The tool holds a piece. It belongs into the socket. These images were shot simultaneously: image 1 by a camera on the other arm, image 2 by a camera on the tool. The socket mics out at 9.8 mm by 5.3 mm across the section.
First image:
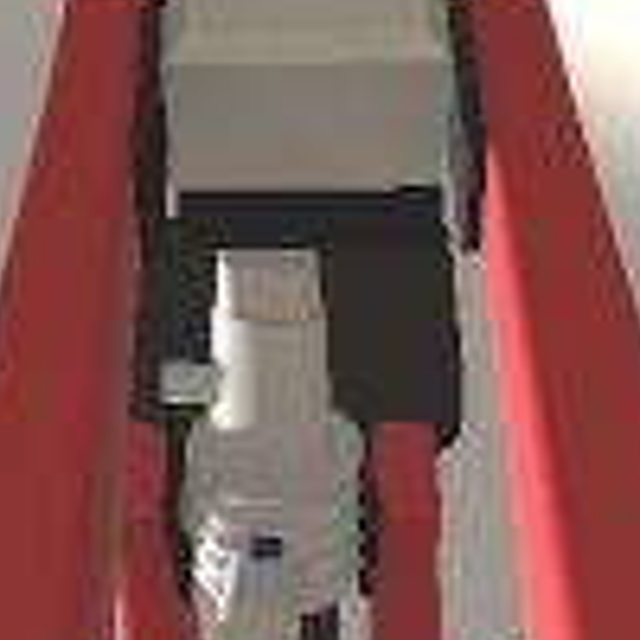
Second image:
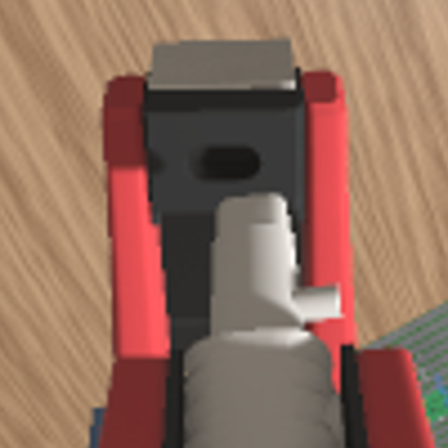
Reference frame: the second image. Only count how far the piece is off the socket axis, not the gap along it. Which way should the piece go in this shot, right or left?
It should go left.

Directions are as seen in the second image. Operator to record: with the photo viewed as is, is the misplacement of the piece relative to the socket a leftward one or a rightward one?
Rightward

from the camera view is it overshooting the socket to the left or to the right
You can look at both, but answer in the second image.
to the right

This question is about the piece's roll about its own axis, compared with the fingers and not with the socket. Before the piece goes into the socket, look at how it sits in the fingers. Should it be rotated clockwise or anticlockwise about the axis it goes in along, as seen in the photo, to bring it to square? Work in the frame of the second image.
It should be rotated clockwise.

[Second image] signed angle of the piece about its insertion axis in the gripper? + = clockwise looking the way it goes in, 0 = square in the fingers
-7°

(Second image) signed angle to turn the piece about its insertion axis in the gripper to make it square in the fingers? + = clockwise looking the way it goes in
+7°

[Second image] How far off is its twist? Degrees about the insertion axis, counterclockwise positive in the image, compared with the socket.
+7

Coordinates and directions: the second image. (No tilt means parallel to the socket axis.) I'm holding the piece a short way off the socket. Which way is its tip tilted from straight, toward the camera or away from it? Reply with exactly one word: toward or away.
toward
